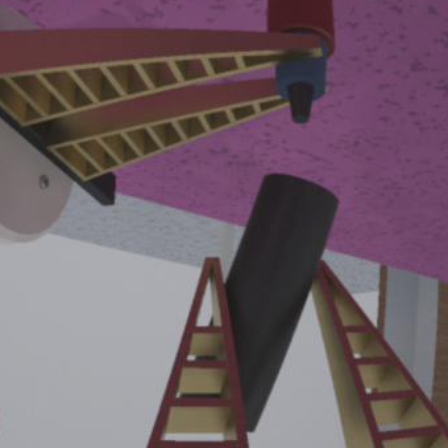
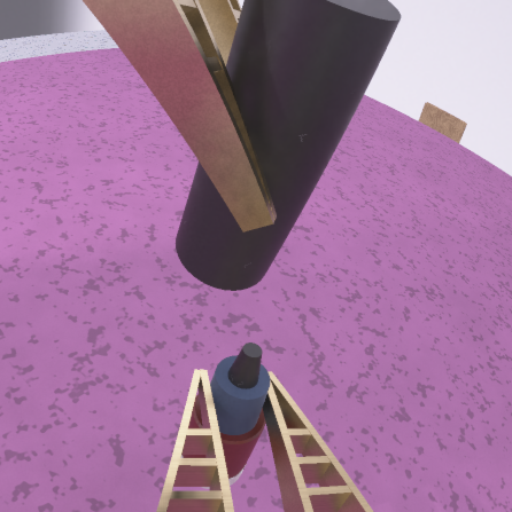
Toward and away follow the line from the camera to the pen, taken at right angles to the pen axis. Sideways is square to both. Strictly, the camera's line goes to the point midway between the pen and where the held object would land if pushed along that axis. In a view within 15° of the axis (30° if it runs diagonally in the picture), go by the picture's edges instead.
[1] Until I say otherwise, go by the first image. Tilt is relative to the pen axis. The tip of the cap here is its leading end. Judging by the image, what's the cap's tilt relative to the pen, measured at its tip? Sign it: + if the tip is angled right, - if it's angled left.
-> 15°
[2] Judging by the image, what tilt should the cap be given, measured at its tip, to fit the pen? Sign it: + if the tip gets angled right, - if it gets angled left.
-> -15°
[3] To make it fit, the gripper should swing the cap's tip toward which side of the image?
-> Left
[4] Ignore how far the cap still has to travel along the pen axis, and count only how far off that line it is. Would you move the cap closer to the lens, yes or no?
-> No
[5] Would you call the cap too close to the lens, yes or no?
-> Yes
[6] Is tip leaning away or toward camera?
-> toward
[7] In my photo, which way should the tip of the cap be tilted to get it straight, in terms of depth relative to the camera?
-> Away from the camera
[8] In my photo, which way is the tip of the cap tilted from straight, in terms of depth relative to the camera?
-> Toward the camera
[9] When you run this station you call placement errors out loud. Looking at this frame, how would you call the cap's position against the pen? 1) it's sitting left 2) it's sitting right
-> 2
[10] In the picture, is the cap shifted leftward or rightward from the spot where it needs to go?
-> It's shifted rightward.
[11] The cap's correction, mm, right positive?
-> -0.8 mm
